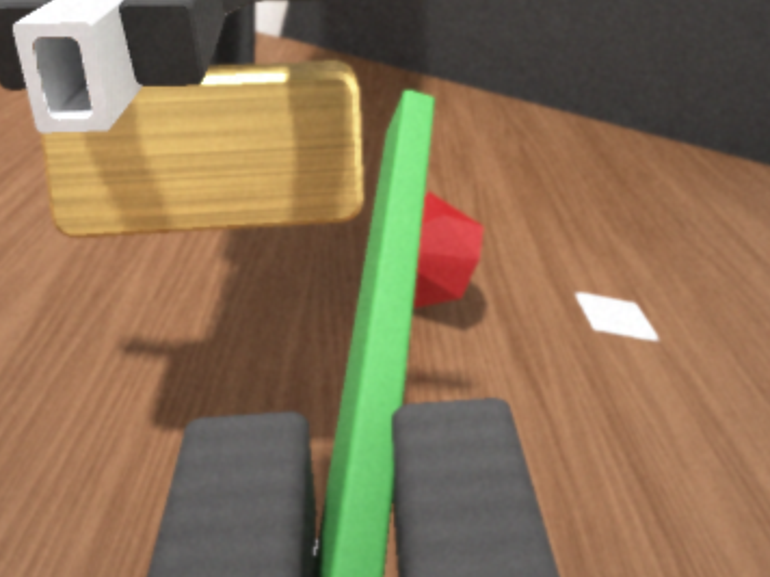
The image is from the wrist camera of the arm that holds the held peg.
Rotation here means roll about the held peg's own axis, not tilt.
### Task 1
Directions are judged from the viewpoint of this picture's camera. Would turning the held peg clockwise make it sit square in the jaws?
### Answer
no
